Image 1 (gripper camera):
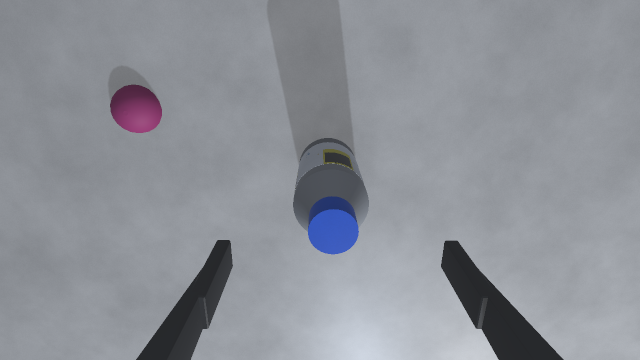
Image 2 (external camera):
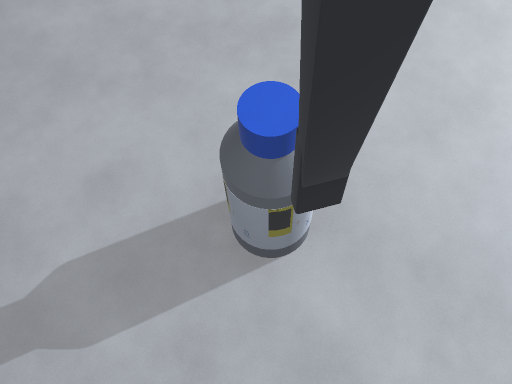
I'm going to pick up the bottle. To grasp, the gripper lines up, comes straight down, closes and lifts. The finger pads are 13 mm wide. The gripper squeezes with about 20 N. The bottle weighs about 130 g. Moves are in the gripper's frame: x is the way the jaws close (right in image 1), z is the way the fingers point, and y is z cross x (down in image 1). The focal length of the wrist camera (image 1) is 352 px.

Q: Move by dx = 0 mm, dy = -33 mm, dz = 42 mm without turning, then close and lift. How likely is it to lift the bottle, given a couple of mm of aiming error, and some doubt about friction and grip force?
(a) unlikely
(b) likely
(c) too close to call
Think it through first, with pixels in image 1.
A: Open fingertips: [243, 163] and [424, 164]
Their height above the table: 97 mm
Way in: clear.
Between the pads: nothing. They close 11 mm to the side of it.
Answer: a
